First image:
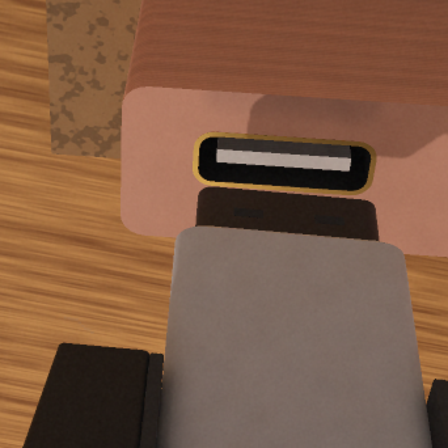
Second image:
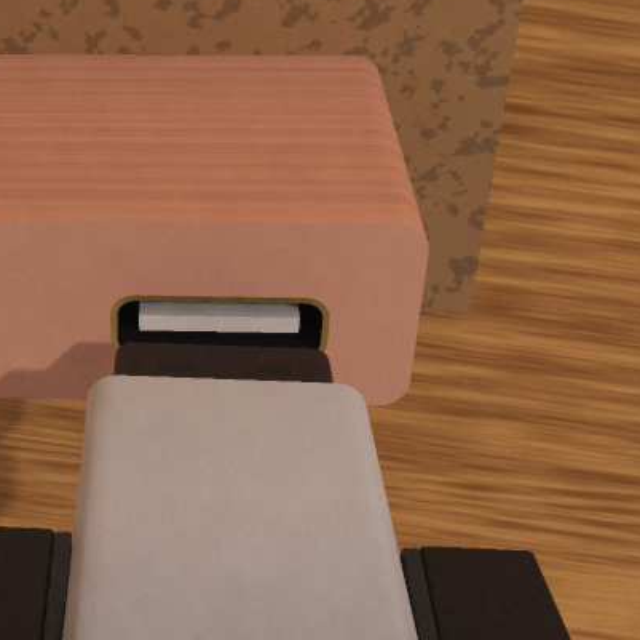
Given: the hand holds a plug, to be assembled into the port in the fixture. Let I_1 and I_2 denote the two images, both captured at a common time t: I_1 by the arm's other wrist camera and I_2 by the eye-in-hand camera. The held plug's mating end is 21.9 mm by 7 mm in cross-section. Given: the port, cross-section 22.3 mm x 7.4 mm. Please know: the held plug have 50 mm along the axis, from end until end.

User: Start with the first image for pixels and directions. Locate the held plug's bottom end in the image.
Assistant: (284, 211)
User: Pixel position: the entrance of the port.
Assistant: (283, 163)
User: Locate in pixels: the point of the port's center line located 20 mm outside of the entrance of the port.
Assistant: (288, 271)
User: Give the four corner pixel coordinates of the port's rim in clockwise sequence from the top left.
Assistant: (200, 135), (373, 147), (365, 191), (197, 180)
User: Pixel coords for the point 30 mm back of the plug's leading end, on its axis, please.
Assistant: (289, 425)
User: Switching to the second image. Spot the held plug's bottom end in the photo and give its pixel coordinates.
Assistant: (221, 372)
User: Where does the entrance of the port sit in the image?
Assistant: (218, 328)
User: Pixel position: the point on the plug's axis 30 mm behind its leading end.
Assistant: (232, 590)
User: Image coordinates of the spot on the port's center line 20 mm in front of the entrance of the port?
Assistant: (224, 461)
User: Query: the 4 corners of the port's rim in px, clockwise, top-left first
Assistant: (116, 300), (324, 303), (319, 356), (117, 352)
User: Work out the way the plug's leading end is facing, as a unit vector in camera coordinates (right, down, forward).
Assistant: [0.07, -0.45, 0.89]
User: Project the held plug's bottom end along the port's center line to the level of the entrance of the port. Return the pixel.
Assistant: (218, 321)
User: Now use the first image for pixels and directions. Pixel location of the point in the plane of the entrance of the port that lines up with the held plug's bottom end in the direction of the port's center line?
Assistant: (283, 170)
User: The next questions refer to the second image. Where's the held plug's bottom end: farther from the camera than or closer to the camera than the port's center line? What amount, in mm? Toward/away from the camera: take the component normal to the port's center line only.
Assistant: closer, 1.1 mm
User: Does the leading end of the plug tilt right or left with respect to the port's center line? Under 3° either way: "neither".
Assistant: neither
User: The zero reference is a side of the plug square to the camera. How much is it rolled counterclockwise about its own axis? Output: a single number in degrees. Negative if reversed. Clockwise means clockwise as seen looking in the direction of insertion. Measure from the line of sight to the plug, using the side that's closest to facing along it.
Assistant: -5
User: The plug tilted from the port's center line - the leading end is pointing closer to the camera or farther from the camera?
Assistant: farther
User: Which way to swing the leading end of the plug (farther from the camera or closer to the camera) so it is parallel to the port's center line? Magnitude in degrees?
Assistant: closer, 5°
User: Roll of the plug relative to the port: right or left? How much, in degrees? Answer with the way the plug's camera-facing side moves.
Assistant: right, 1°
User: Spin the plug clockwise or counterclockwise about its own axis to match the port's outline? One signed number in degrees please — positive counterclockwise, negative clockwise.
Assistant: 1
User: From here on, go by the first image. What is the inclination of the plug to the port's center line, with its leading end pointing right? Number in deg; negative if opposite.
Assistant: 1
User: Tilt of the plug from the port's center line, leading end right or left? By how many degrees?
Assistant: right, 1°
